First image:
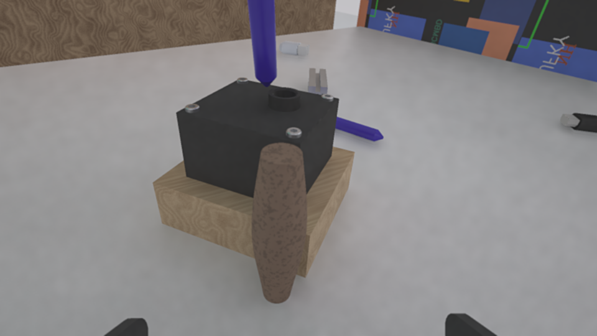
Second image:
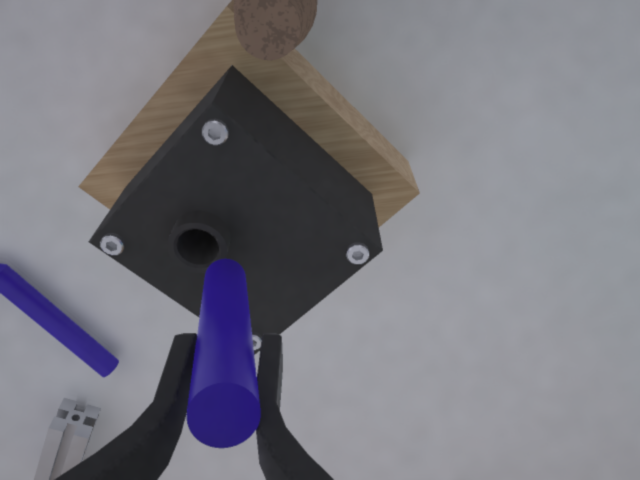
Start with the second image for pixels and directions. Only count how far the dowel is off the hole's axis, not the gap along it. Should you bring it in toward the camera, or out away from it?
In toward the camera
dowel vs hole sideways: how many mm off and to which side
9.3 mm, right
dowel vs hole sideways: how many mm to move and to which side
9.3 mm, left
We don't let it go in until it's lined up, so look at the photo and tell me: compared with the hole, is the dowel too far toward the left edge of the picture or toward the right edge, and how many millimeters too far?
Toward the right edge, 9.3 mm
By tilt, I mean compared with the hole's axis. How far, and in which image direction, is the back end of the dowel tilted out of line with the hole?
3° to the right
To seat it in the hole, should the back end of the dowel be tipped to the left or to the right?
left
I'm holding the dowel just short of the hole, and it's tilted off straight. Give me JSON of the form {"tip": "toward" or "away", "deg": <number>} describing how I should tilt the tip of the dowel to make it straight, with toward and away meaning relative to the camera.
{"tip": "toward", "deg": 20}
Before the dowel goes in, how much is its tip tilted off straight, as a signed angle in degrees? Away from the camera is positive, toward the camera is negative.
+20°
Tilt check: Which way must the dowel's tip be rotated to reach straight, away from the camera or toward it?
The tip must be rotated 20° toward the camera.
